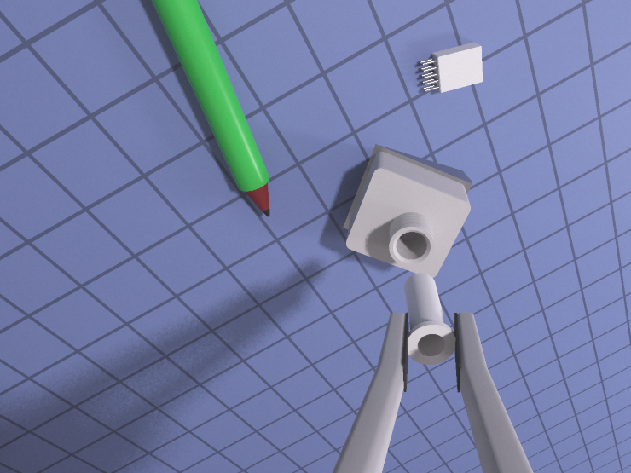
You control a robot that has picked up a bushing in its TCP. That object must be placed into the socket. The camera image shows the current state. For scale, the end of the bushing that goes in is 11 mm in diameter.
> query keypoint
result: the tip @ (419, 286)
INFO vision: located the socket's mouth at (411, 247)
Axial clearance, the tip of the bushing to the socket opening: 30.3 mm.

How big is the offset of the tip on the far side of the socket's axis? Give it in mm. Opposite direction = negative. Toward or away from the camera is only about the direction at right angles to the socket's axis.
0
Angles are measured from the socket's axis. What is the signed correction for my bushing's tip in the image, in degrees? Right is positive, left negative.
3°
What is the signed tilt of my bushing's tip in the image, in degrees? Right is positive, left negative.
-3°
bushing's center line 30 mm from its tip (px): (429, 337)
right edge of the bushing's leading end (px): (435, 285)
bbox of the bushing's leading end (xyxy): [404, 273, 435, 300]
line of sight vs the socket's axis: 27°
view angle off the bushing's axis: 31°
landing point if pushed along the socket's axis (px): (416, 247)
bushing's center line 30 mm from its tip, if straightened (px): (423, 338)
